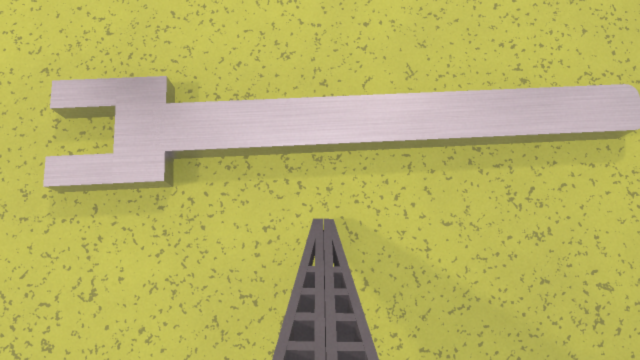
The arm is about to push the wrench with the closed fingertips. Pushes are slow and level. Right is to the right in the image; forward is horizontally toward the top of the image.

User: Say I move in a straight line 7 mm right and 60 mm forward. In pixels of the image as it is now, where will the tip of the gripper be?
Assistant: (343, 59)

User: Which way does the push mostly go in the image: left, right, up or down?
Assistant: up

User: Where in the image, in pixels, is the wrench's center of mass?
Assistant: (322, 125)

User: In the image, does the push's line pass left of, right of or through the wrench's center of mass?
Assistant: Right of it

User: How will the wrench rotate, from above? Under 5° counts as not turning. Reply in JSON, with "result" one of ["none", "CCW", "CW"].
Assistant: {"result": "CCW"}

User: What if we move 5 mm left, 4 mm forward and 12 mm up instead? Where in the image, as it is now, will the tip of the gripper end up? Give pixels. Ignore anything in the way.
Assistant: (306, 209)

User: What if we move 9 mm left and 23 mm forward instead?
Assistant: (296, 158)

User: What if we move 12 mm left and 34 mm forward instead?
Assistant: (288, 125)
